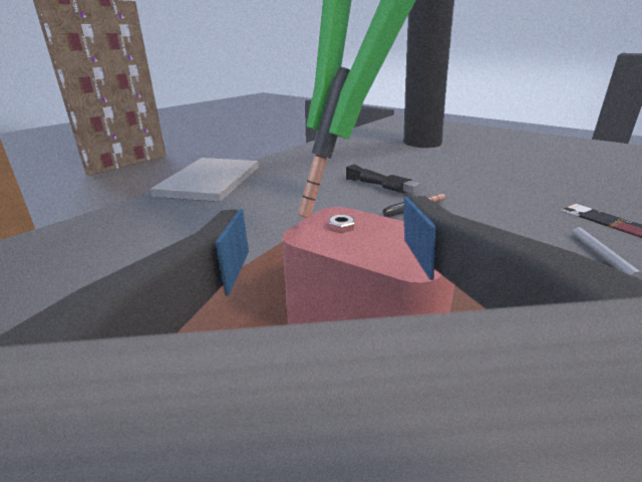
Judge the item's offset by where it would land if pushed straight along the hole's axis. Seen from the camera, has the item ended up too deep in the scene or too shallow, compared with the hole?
Too shallow
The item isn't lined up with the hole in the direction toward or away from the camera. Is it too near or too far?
Too near
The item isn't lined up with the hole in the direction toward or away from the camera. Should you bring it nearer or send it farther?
Farther
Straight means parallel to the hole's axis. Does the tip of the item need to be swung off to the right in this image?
Yes.
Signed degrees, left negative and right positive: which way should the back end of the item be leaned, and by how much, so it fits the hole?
-17°
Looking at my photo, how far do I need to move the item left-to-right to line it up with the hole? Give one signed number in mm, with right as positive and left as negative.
+18.6 mm
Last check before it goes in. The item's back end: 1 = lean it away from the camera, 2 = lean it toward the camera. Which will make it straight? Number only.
2
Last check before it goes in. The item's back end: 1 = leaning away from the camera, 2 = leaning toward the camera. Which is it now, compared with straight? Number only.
1
